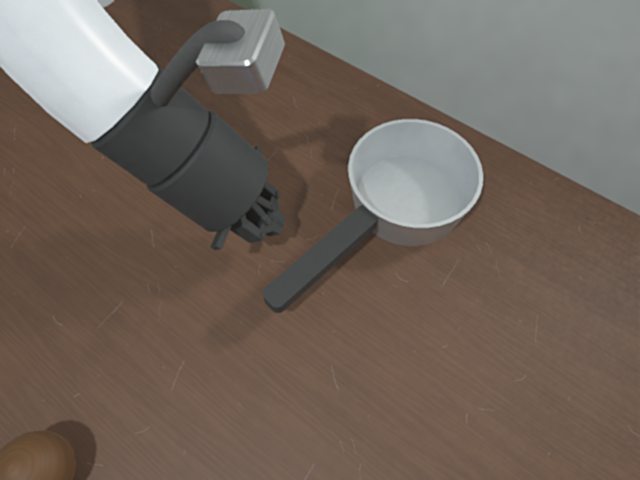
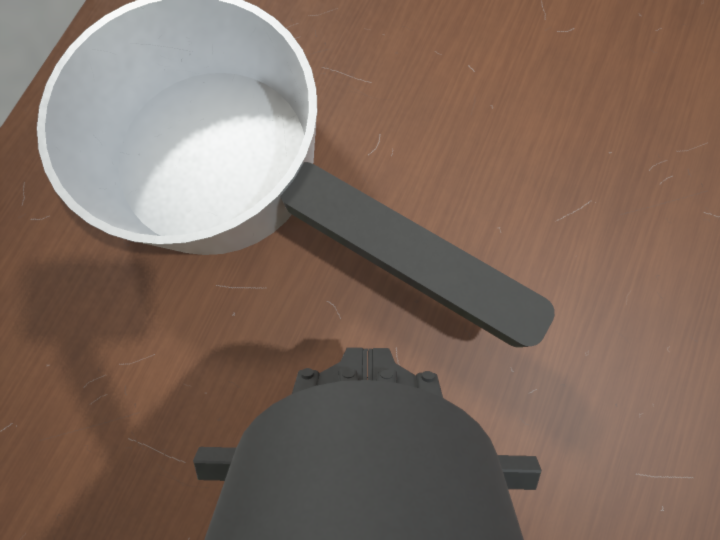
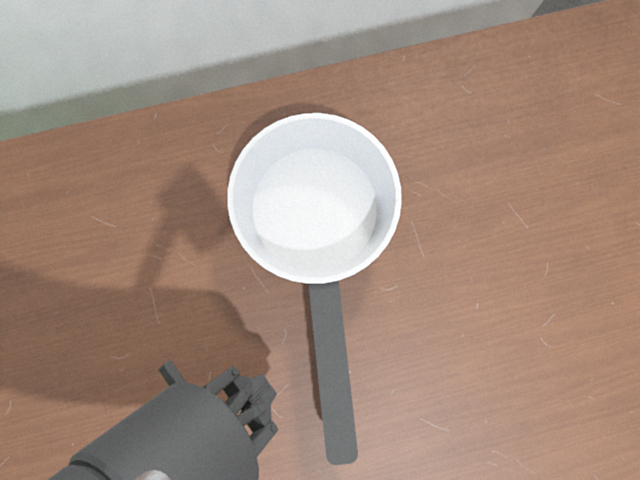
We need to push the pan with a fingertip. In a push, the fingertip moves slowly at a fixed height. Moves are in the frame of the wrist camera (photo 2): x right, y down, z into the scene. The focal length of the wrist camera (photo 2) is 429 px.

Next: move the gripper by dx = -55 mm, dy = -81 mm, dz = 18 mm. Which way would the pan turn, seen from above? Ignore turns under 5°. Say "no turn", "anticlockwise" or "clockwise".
no turn
